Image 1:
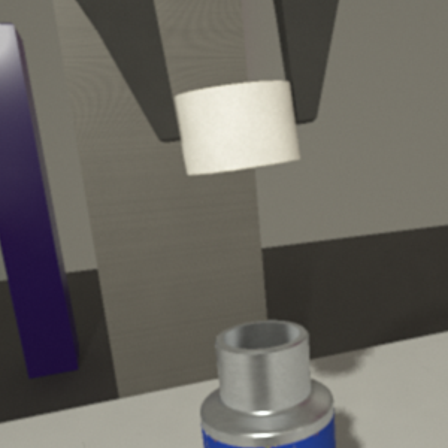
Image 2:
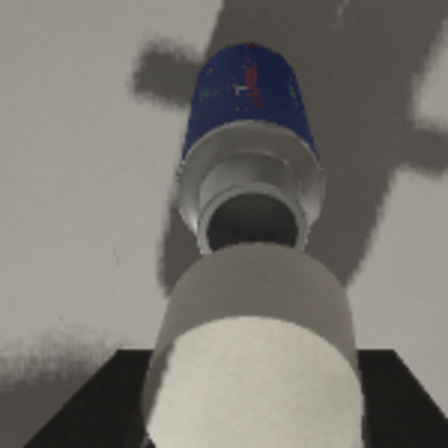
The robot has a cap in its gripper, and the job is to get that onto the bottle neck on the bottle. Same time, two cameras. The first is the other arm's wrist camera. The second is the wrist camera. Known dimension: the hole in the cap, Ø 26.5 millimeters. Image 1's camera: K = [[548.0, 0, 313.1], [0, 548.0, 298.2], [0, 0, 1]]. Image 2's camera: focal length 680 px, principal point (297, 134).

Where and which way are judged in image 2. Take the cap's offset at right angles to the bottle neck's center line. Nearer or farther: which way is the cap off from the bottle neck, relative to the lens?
Nearer

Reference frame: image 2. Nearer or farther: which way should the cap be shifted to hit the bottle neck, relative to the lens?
Farther

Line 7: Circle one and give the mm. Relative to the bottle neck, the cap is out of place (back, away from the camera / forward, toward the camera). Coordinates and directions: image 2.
Forward, toward the camera, 9.2 mm

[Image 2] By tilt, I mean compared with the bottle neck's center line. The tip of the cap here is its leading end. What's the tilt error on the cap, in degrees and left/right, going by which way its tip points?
5° right

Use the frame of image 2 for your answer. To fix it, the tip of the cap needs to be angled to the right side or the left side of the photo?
It needs to be angled to the left side.
